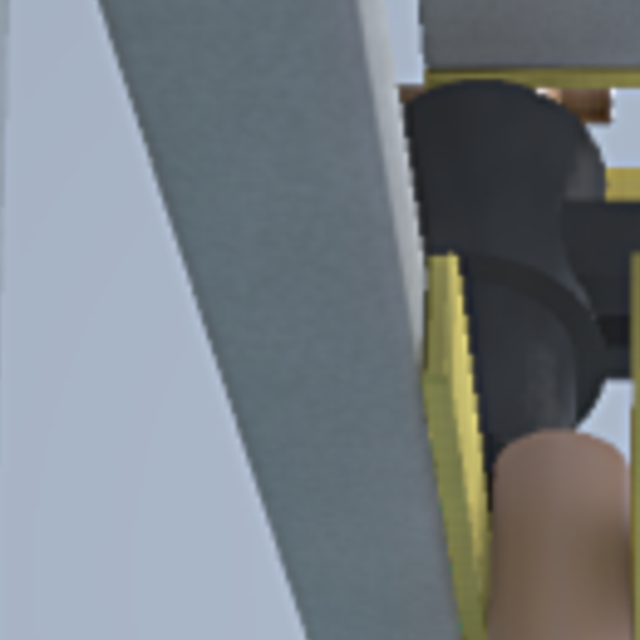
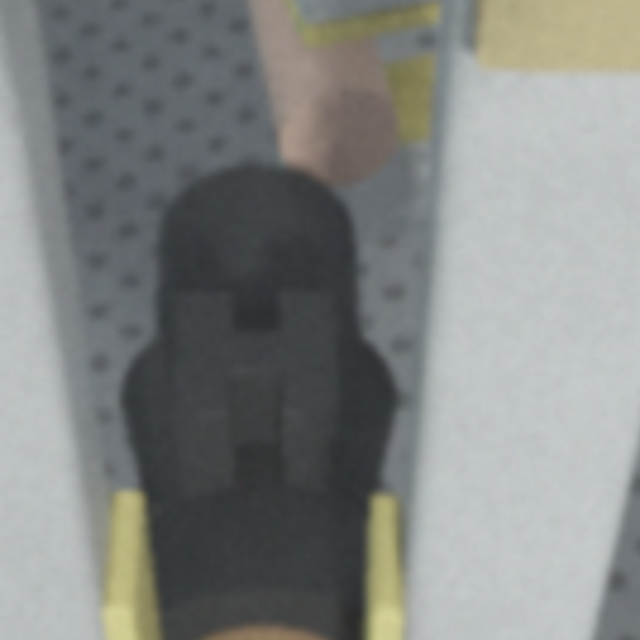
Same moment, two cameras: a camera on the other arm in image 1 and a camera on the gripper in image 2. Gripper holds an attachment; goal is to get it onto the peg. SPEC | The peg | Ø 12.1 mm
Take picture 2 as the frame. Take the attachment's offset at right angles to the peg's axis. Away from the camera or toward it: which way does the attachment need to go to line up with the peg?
toward

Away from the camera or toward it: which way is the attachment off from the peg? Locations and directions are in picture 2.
away
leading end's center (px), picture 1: (462, 515)
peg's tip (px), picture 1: (562, 474)
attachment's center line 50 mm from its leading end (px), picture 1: (486, 207)
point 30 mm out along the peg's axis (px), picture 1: (565, 239)
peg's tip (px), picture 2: (340, 139)
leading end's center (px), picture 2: (257, 241)
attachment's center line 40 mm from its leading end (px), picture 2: (261, 551)
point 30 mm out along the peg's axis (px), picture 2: (394, 361)
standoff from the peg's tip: 2.7 mm
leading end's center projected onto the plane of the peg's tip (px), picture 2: (253, 223)
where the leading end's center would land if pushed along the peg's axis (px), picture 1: (461, 538)
